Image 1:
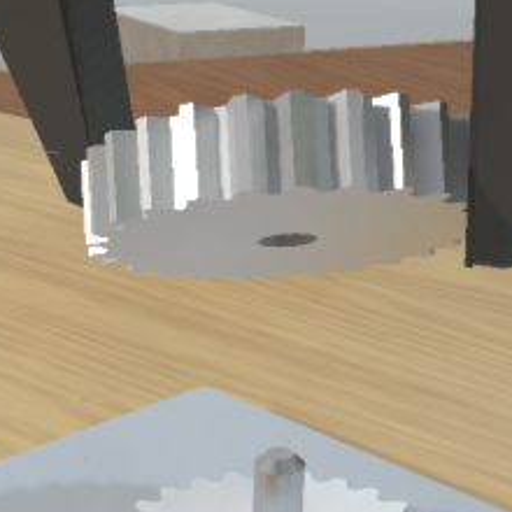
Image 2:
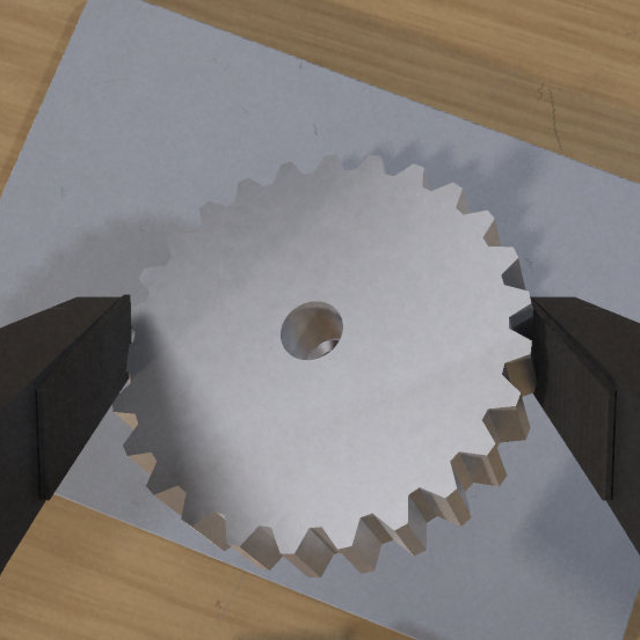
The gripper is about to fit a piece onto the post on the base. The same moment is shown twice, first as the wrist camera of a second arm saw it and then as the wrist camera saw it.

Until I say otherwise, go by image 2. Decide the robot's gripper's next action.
Swing the piece's rear end 15 degrees to the right and 25 degrees toward the bottom of the picture, pivoting on its leading end. Then slide it straight on.
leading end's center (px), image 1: [287, 240]
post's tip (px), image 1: [280, 453]
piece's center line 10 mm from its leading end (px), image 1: [283, 163]
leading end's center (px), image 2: [334, 366]
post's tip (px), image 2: [333, 363]
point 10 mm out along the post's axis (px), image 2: [333, 363]
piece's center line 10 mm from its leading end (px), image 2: [312, 331]
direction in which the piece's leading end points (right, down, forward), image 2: [0.27, 0.55, 0.79]
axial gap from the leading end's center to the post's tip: 3.06 cm
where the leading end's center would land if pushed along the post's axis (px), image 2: [332, 364]
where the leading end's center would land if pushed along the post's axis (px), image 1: [279, 453]
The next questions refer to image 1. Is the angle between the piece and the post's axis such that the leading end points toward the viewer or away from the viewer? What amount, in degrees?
toward, 29 degrees
